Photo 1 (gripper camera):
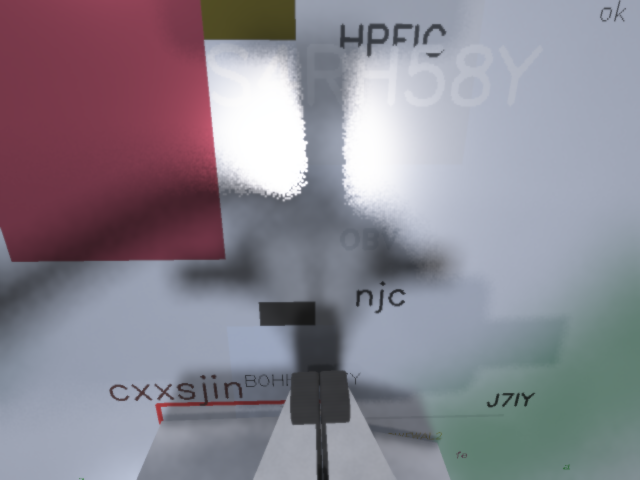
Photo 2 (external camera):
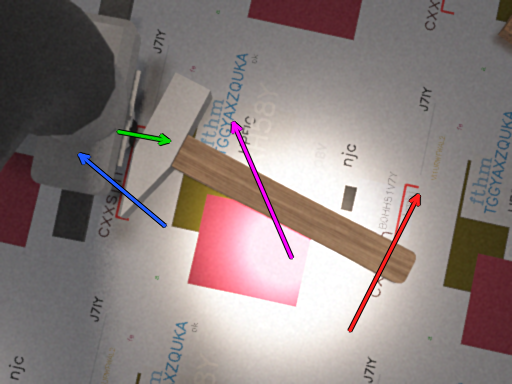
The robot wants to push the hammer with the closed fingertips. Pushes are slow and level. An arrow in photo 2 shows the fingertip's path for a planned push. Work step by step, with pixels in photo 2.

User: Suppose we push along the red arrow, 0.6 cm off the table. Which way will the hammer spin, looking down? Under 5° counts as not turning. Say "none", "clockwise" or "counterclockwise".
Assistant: Center of mass: [179, 145]
Path: [350, 330] to [418, 195]
Looking along the push, its line passes 13.7 cm right of the center of mass.
Pushing on the right turns it counterclockwise.
Answer: counterclockwise
